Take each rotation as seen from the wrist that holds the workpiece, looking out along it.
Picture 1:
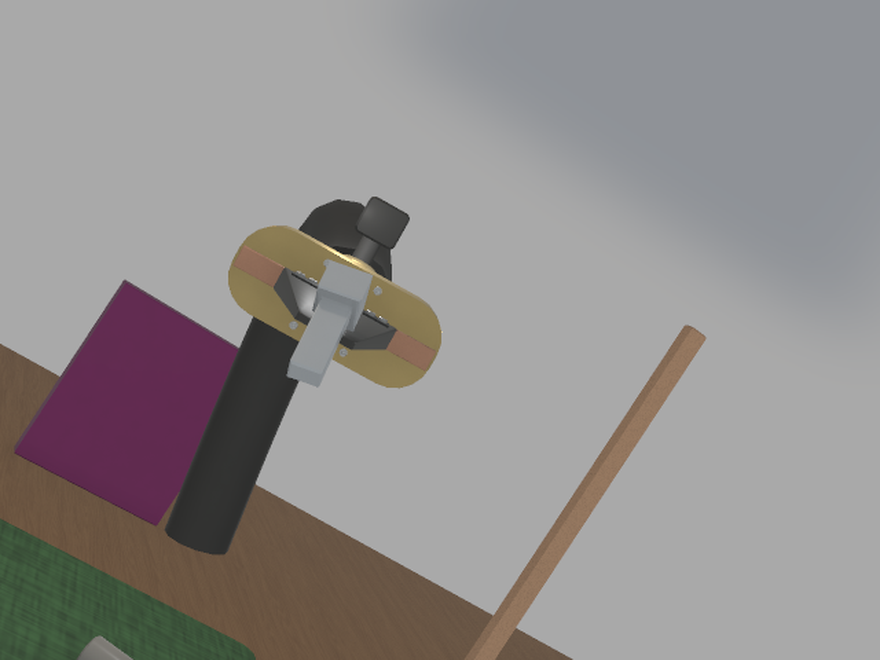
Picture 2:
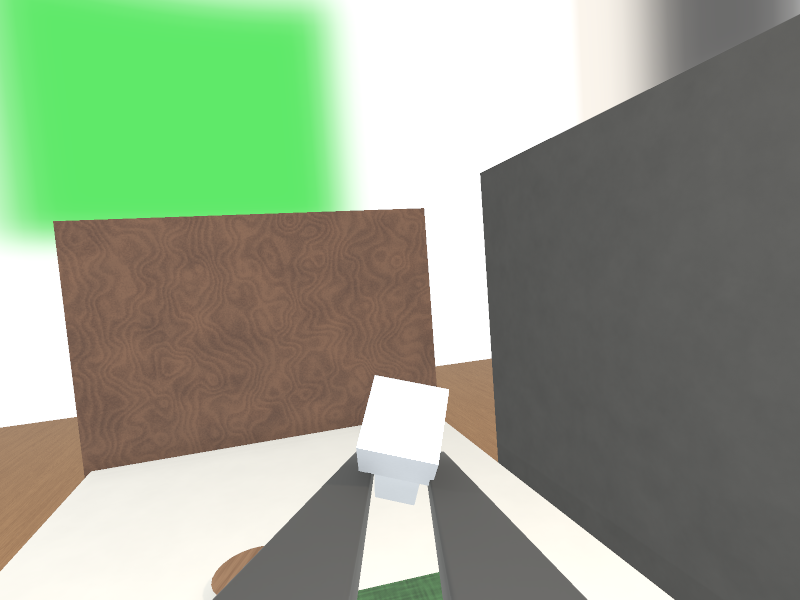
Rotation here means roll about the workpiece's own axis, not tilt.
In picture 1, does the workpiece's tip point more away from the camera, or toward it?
toward
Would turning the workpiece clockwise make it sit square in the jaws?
no
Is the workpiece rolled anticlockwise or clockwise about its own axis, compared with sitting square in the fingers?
clockwise
